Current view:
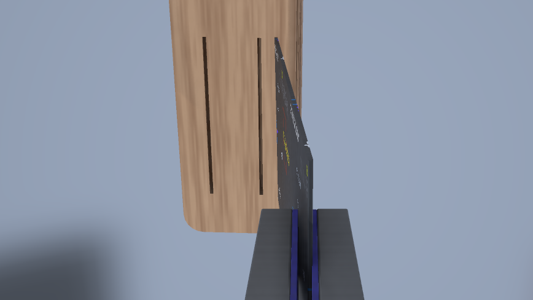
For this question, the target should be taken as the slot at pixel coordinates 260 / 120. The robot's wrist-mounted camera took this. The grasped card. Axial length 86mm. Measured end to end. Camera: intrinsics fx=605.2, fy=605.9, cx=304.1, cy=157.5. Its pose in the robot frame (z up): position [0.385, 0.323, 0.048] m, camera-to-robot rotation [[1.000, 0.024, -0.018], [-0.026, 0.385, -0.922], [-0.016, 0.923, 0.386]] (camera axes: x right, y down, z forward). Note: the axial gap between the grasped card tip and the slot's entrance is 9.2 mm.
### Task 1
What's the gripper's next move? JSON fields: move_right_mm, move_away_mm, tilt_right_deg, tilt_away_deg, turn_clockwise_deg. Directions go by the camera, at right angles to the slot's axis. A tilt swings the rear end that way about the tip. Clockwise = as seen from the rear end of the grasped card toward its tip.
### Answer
{"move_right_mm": -5.6, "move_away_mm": 4.0, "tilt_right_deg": -8, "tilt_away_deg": 0, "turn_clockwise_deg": 1}
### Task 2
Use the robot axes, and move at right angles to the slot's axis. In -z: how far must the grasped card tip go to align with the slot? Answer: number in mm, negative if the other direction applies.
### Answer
-2.6
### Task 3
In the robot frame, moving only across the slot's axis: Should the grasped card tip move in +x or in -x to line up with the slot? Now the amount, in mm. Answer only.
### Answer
-x, 6.4 mm
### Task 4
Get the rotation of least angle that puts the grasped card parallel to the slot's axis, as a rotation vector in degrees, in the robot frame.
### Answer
[-2, 0, 8]
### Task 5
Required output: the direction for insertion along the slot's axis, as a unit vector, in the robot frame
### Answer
[0.00, -1.00, 0.00]
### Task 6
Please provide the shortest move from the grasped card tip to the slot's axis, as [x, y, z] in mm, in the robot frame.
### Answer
[-6.4, 0.0, 2.6]
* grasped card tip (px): [277, 122]
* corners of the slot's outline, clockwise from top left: [257, 41], [261, 41], [263, 192], [259, 191]
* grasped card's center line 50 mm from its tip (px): [292, 199]
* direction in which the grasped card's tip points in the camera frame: [-0.11, -0.42, 0.90]
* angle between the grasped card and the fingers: 11.2 degrees
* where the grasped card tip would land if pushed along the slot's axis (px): [279, 113]
